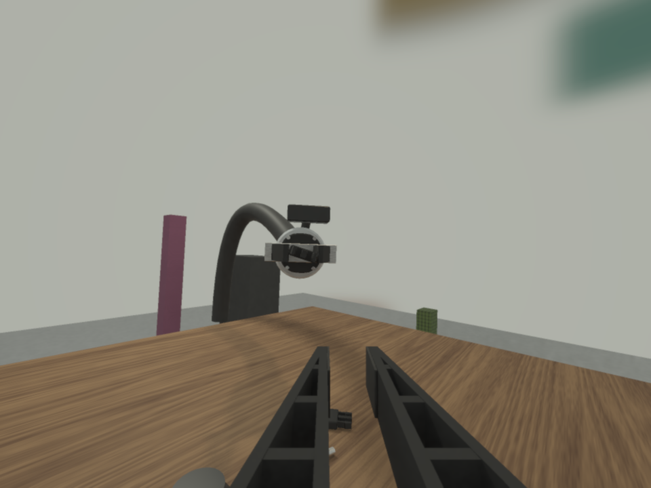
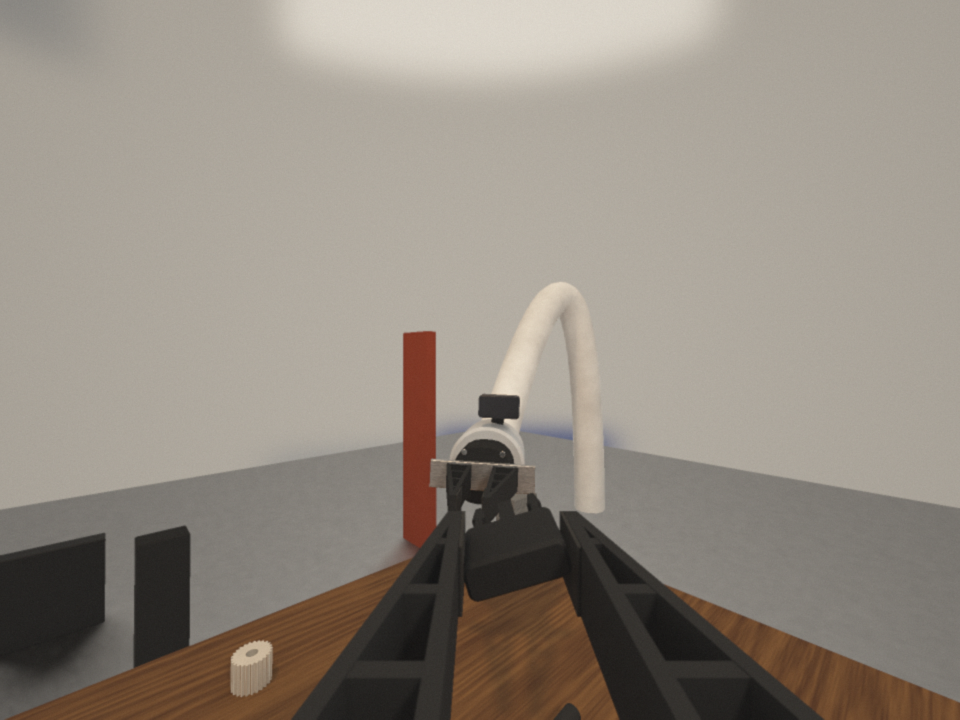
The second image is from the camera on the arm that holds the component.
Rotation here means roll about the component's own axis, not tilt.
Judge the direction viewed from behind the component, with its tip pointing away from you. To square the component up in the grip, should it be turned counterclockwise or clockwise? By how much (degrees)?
Clockwise, 16°
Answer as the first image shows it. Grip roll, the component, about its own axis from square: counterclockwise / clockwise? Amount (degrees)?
Clockwise, 16°
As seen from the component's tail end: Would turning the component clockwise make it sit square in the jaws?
Yes
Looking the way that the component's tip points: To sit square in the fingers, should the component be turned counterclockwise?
No
